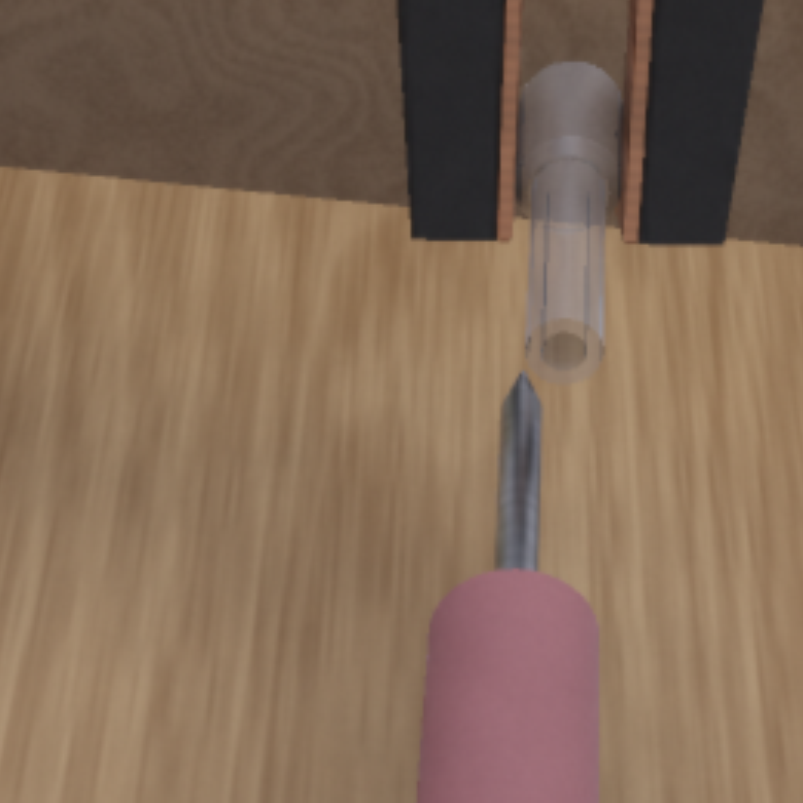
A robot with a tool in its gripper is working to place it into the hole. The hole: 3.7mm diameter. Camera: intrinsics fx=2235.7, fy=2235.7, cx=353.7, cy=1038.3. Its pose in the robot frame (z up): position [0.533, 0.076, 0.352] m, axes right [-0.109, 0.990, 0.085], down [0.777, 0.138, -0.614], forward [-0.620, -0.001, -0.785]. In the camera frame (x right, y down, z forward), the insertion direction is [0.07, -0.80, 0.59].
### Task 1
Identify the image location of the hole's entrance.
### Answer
(564, 351)
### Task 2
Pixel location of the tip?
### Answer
(522, 373)
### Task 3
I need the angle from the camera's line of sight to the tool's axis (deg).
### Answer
34°
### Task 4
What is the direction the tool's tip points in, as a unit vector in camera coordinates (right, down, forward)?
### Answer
[0.07, -0.77, 0.64]
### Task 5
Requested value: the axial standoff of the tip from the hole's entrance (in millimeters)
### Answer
2.7 mm
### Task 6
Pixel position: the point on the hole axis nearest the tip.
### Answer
(563, 372)
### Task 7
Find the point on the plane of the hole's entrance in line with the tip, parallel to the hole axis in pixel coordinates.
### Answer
(523, 353)
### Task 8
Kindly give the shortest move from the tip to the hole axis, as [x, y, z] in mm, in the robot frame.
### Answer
[-0.1, 3.2, 0.5]
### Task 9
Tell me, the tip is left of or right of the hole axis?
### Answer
Left
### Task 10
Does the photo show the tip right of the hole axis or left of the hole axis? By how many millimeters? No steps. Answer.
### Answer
Left, 3.2 mm
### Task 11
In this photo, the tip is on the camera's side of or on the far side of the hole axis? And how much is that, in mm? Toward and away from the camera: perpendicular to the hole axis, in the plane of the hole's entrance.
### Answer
Far side, 0.1 mm
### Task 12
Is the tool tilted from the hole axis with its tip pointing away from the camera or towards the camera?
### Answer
Away
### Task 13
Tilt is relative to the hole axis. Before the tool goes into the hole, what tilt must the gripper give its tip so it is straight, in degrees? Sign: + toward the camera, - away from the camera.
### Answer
+3°
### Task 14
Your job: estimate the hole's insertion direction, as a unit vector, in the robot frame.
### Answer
[-1.00, -0.04, 0.03]
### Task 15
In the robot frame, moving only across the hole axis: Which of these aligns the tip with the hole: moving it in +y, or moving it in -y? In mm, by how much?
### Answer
+y, 3.2 mm
